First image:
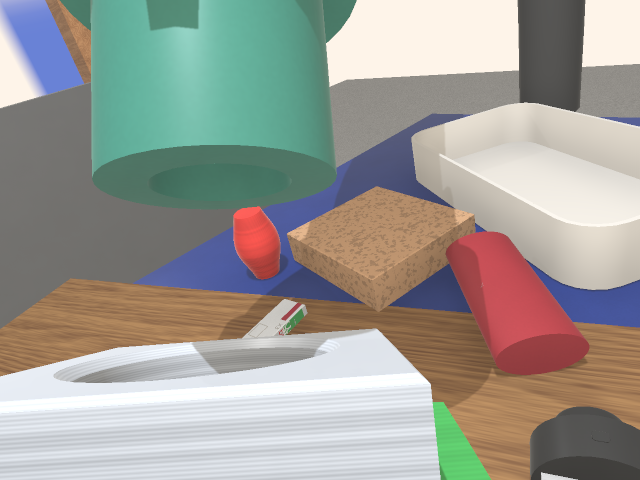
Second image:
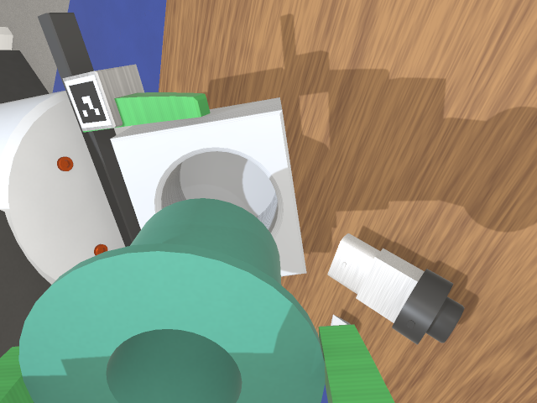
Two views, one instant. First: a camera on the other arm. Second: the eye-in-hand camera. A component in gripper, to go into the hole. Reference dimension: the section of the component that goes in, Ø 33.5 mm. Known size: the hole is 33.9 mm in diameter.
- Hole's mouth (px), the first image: (208, 354)
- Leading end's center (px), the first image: (222, 185)
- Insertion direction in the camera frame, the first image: [0.08, 0.99, -0.13]
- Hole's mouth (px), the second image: (219, 210)
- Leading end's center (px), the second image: (207, 265)
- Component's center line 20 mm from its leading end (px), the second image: (190, 327)
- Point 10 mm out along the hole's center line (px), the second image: (214, 226)
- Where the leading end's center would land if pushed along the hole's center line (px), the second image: (220, 220)
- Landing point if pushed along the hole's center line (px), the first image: (230, 352)
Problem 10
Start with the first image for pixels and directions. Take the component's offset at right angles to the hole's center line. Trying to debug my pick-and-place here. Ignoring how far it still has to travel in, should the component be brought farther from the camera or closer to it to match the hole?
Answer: Farther
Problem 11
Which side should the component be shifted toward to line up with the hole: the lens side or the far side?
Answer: the far side
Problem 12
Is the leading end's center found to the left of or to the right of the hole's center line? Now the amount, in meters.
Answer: 0.0029 m right
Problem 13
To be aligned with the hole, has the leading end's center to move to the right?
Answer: No
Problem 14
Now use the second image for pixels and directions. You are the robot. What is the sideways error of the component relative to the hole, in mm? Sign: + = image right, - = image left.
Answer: +1.2 mm
